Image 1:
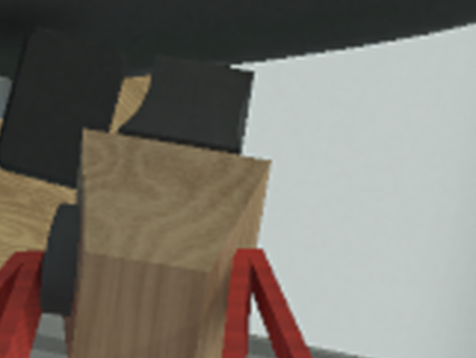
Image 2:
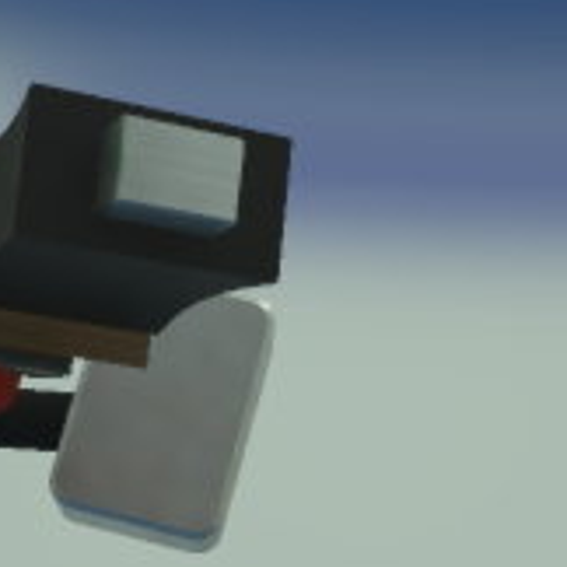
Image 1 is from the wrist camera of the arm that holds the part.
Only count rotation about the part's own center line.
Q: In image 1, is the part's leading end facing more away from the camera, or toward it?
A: Away
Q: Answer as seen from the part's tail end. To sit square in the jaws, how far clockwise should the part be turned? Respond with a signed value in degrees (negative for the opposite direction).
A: -11
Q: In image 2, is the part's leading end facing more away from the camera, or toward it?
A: Toward
